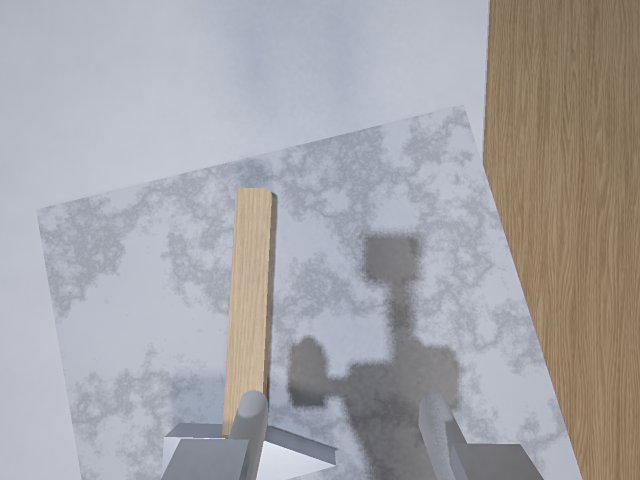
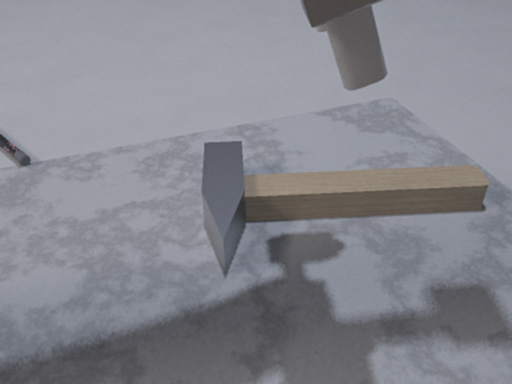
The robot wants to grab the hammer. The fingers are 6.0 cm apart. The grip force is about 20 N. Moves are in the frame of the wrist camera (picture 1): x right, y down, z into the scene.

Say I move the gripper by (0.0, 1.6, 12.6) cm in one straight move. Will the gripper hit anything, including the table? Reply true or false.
false
